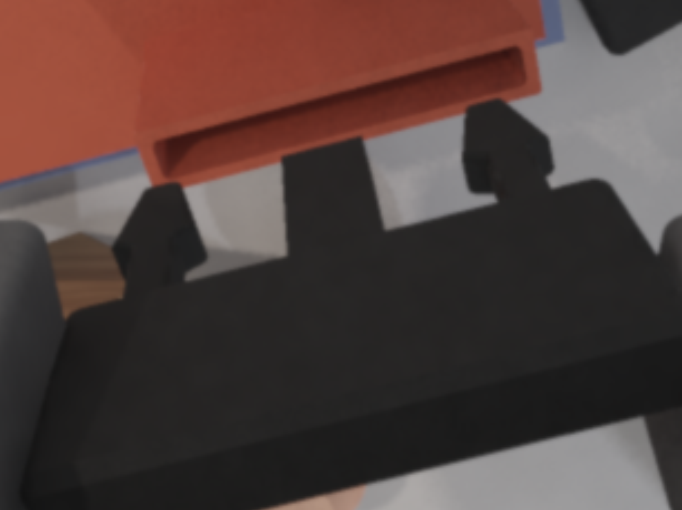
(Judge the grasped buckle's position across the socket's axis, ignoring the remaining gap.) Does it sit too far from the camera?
No.

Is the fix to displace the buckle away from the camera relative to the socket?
Yes

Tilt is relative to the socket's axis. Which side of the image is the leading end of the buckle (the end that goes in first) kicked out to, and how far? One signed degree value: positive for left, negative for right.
-2°

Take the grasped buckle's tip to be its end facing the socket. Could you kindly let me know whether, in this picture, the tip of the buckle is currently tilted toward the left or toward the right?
The tip is tilted toward the right.

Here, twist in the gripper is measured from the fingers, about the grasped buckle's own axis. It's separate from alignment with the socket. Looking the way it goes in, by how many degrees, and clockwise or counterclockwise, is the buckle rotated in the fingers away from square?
It's rotated 13° counterclockwise away from square.

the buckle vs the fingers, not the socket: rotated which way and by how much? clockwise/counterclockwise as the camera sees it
counterclockwise, 13°

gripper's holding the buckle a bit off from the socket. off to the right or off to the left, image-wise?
to the left

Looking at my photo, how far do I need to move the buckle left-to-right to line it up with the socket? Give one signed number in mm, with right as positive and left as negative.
+2.4 mm

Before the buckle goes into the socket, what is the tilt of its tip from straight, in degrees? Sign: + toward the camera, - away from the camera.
-3°

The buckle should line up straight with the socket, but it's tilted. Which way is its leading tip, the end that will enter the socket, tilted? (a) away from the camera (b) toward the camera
a

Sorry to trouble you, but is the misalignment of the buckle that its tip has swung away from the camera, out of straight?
Yes
